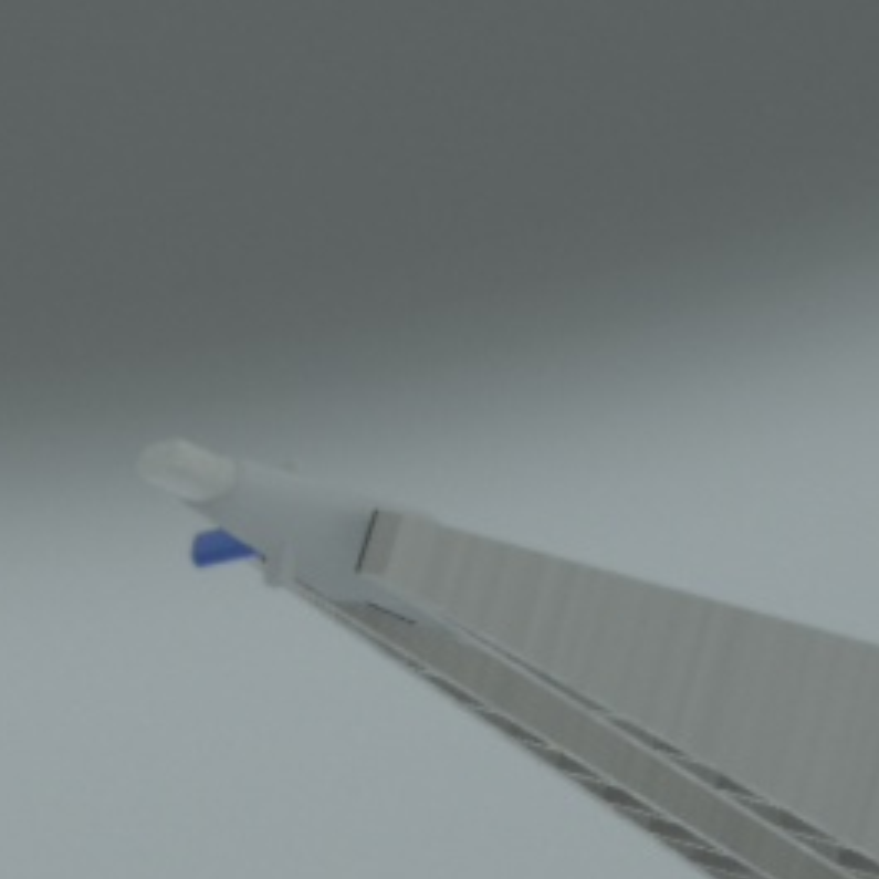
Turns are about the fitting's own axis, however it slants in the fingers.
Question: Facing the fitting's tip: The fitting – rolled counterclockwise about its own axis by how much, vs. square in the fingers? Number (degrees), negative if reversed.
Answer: 15
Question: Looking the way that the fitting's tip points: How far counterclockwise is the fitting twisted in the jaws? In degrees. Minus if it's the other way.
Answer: -15
